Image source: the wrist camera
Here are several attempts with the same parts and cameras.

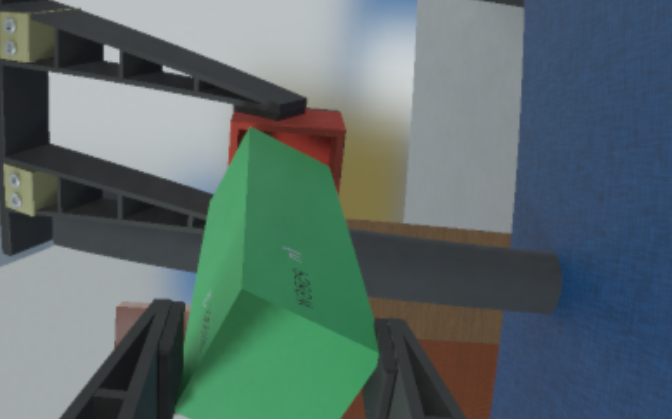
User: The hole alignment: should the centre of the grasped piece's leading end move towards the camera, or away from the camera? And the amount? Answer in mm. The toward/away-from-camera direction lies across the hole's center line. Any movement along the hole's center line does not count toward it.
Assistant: 1 mm away

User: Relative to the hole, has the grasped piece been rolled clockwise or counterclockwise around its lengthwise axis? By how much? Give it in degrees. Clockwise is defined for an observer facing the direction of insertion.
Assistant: 23 degrees clockwise

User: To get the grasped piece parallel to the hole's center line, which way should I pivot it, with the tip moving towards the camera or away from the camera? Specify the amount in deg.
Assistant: 1 degree towards

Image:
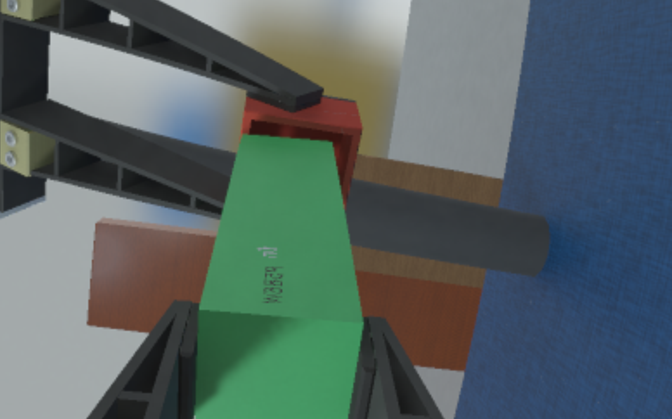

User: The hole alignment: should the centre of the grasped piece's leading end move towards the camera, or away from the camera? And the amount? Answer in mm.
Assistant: 1 mm towards

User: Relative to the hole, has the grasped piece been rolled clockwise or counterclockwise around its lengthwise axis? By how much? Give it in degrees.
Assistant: 4 degrees counterclockwise

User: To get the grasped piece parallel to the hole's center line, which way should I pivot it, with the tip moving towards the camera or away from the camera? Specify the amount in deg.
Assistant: 6 degrees towards

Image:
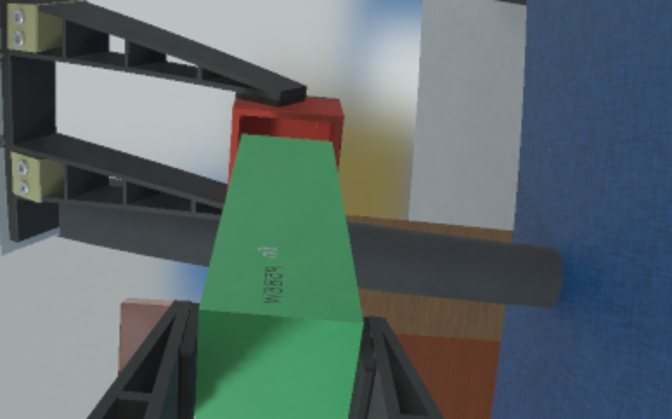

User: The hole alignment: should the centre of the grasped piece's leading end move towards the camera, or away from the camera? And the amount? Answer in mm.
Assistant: 0 mm

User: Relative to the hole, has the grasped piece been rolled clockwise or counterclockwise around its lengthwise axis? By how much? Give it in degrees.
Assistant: 0 degrees

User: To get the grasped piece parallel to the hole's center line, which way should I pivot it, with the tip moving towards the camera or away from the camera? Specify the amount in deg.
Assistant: 0 degrees

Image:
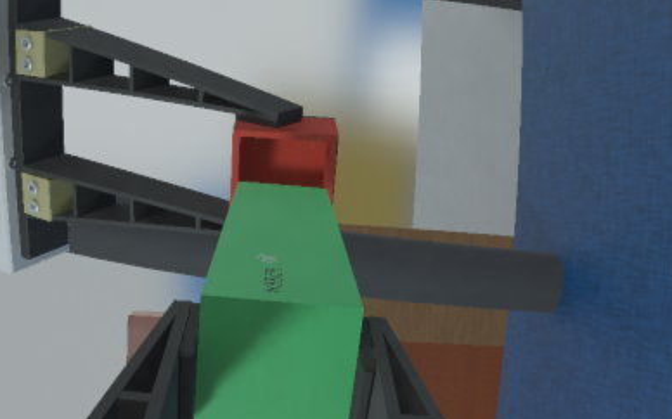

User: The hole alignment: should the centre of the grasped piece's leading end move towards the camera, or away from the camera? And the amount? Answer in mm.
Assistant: 5 mm towards

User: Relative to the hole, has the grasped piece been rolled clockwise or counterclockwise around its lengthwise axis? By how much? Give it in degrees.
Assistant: 1 degree clockwise

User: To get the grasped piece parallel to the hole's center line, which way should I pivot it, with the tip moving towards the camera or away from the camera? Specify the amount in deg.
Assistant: 8 degrees towards

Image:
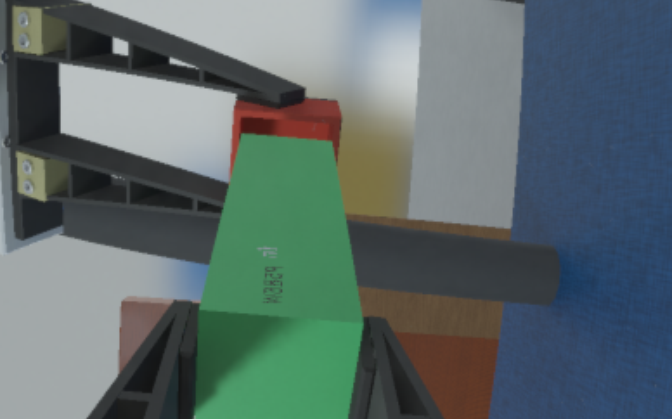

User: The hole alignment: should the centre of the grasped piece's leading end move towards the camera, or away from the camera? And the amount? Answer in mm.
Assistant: 2 mm away

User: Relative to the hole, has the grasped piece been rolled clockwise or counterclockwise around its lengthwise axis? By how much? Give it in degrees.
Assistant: 0 degrees

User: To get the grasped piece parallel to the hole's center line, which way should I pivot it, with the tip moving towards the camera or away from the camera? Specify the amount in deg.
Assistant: 0 degrees

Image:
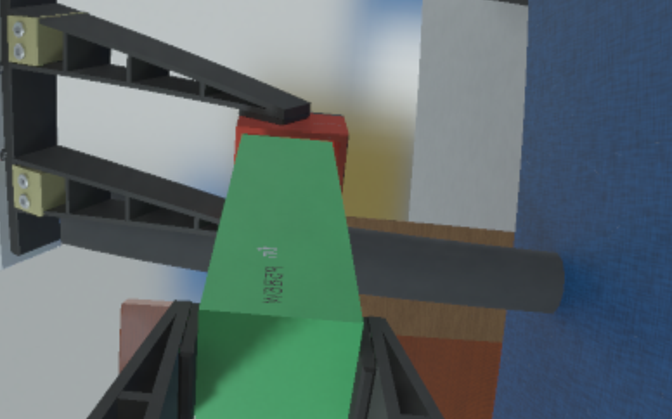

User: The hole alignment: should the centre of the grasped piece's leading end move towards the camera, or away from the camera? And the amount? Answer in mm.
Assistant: 4 mm away

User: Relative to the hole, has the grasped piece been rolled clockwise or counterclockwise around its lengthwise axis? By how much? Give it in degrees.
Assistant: 0 degrees

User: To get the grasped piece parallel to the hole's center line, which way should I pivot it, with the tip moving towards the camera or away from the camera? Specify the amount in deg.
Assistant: 0 degrees

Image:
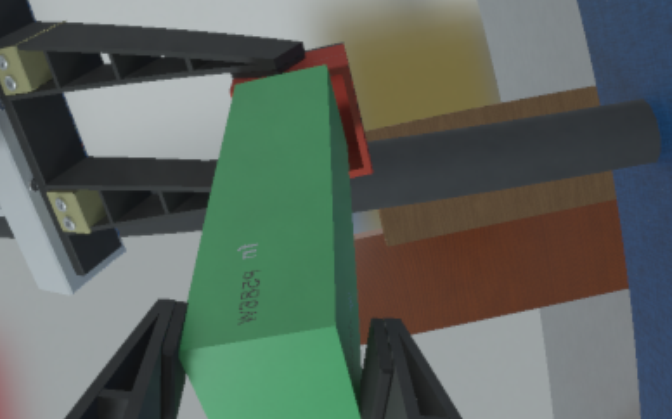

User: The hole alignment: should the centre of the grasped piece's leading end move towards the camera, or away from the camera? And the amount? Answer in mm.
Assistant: 5 mm away

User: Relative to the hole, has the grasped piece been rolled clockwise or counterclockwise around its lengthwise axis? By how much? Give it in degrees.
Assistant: 0 degrees

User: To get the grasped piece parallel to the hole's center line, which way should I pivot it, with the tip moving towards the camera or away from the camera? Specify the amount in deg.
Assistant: 6 degrees away

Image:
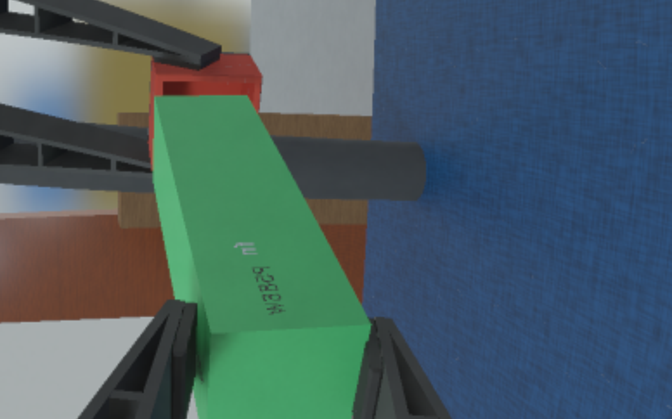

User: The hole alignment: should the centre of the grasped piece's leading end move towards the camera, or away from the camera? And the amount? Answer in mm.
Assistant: 9 mm away

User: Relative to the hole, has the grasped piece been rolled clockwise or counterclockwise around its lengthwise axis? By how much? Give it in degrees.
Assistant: 1 degree counterclockwise

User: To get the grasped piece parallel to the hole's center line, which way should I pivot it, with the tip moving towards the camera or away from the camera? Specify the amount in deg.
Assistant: 0 degrees
